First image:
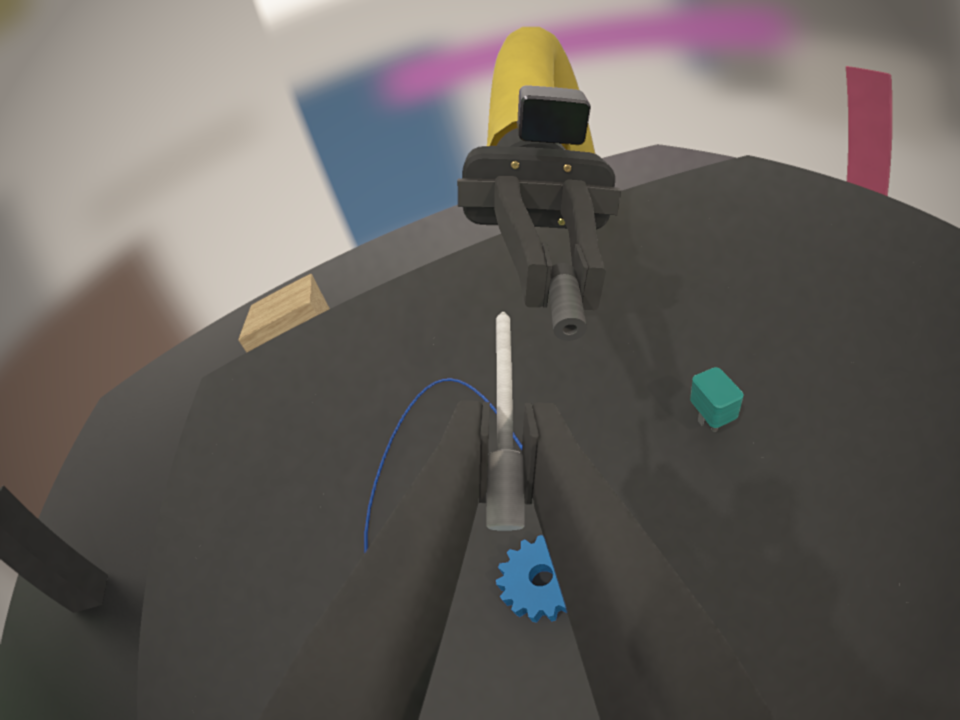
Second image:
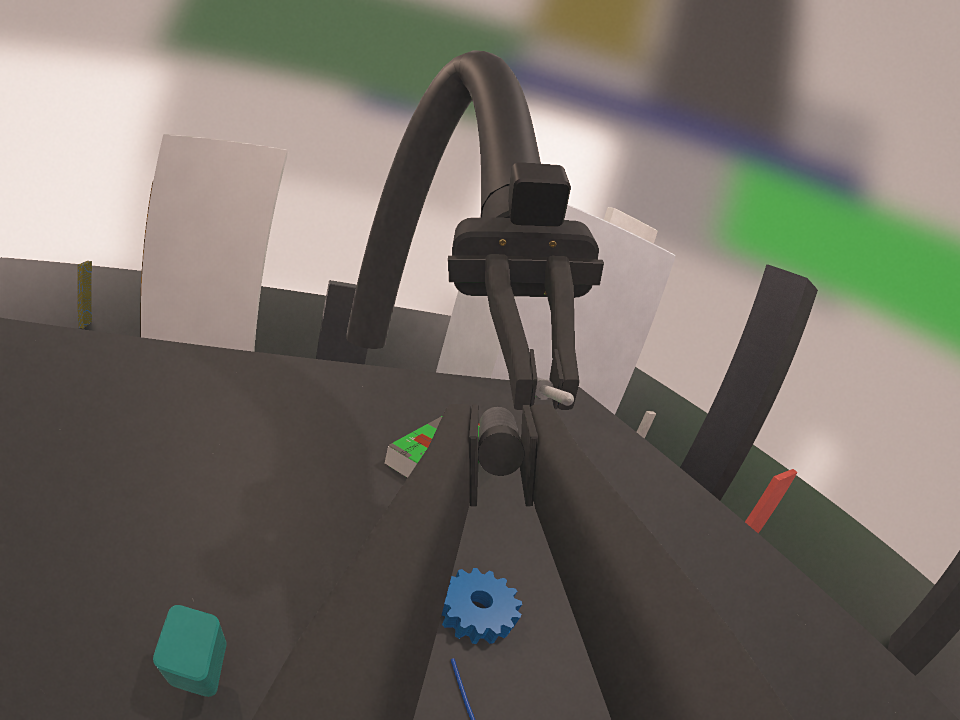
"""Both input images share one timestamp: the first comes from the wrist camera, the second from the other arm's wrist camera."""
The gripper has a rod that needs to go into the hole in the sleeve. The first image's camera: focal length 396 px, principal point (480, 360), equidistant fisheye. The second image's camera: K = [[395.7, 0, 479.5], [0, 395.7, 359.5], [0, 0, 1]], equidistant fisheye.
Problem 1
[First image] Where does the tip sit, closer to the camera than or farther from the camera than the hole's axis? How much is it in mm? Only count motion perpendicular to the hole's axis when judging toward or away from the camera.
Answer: closer, 12 mm
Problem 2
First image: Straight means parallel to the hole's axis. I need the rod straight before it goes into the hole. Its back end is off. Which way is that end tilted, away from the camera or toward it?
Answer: Away from the camera.
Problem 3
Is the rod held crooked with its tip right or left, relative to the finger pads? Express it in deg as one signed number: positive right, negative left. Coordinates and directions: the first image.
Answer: -1
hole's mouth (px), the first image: (570, 329)
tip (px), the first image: (503, 312)
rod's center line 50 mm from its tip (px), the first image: (505, 450)
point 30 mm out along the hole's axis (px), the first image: (579, 397)
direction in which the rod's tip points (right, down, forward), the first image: [0.02, -0.84, 0.54]
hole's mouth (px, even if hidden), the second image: (497, 424)
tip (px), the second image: (569, 399)
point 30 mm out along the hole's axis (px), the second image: (495, 406)
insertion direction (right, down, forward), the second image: [-0.01, 0.09, -1.00]
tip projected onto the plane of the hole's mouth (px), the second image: (570, 400)
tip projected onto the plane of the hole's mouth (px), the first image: (503, 310)
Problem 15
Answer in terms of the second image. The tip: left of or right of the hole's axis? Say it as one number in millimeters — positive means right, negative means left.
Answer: 25
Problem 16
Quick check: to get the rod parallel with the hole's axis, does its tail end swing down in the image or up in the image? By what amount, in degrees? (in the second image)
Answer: up, 6 degrees
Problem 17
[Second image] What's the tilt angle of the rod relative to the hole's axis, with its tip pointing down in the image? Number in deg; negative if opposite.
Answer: -6
